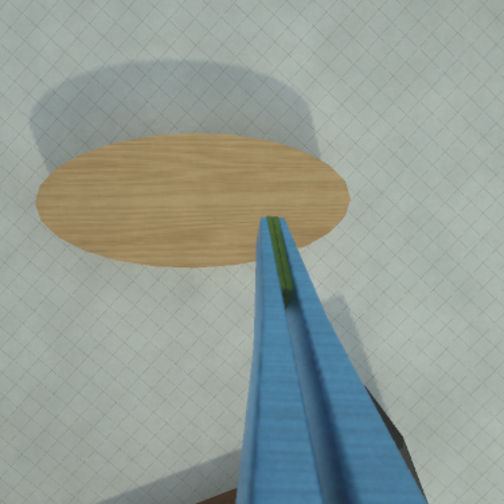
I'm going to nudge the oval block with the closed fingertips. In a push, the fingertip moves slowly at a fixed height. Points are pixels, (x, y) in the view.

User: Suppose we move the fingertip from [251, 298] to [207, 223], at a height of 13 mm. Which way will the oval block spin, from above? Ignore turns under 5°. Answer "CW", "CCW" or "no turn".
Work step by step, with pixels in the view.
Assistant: In the view, it goes mostly up.
The center of mass is at [194, 198].
The push's line passes through the center of mass.
Pushing up, through the center of mass, slides it with almost no turn.
Answer: no turn
